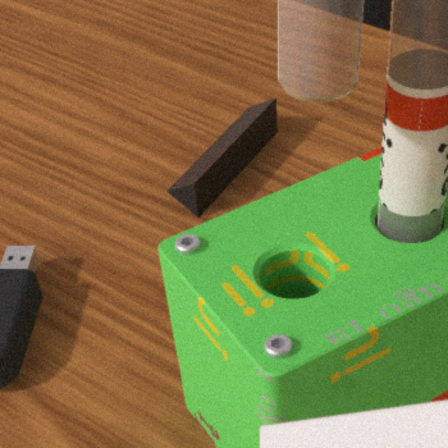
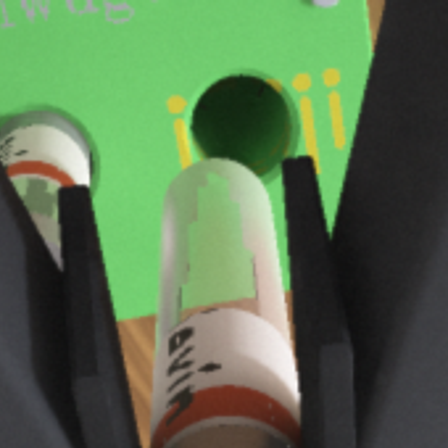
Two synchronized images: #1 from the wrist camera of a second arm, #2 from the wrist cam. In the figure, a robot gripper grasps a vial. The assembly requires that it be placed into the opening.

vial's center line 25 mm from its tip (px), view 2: (219, 278)
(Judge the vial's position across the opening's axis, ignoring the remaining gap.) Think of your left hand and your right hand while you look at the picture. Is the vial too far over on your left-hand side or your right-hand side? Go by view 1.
It's too far over on the right-hand side.
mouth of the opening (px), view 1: (294, 270)
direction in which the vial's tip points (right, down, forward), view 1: [0.02, 0.61, 0.79]
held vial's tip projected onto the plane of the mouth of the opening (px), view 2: (202, 137)
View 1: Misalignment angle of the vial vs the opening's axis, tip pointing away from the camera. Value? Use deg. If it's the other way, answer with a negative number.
-1
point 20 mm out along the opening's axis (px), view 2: (251, 166)
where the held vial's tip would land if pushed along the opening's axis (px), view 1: (317, 259)
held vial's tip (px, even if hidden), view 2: (216, 213)
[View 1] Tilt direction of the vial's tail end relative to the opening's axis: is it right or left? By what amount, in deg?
2° right
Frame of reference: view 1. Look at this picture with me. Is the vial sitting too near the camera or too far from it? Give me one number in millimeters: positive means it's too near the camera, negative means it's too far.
-3.1 mm
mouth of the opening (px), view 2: (241, 130)
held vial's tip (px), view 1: (317, 83)
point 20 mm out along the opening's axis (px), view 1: (292, 186)
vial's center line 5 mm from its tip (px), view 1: (318, 54)
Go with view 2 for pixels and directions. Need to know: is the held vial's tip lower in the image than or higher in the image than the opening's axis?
lower
